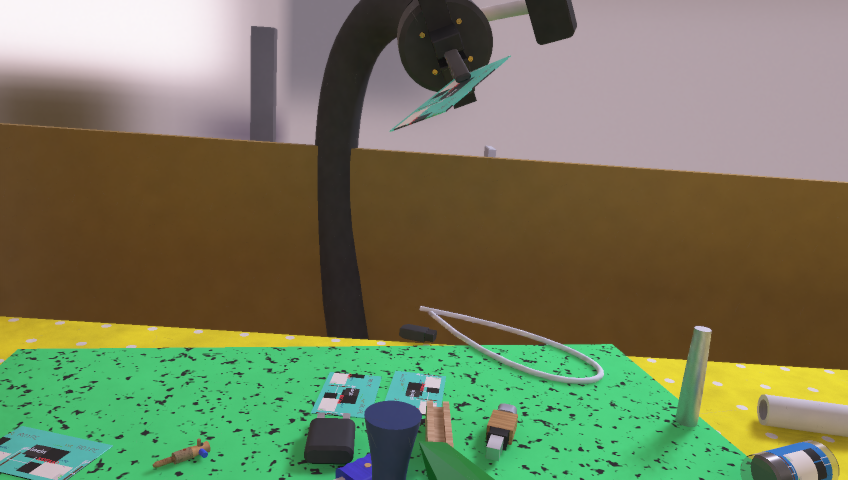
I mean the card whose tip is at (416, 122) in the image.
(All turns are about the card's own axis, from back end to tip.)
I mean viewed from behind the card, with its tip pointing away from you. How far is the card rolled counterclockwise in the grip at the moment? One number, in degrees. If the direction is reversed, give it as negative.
-12
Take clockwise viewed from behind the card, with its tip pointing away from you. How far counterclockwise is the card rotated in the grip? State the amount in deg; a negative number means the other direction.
-12
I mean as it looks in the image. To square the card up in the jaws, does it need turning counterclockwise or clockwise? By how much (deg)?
Clockwise, 12°
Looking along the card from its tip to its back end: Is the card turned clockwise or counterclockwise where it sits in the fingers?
Counterclockwise
